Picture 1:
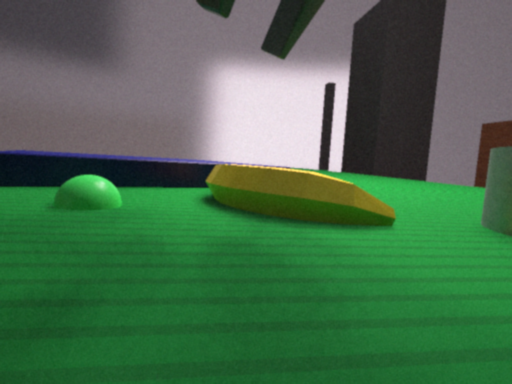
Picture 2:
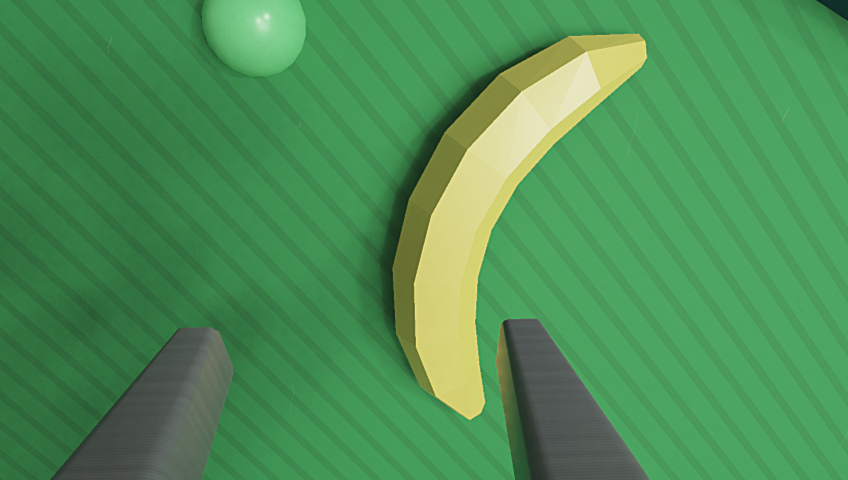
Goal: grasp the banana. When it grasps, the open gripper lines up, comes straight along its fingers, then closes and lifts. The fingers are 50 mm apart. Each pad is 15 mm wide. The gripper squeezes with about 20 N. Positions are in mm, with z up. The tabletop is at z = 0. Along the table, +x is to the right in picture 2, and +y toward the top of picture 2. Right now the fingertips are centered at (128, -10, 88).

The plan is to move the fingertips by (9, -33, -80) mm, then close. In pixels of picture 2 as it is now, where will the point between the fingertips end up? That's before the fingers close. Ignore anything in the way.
(413, 324)

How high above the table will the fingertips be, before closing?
8 mm

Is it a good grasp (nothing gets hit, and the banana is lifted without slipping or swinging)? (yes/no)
yes
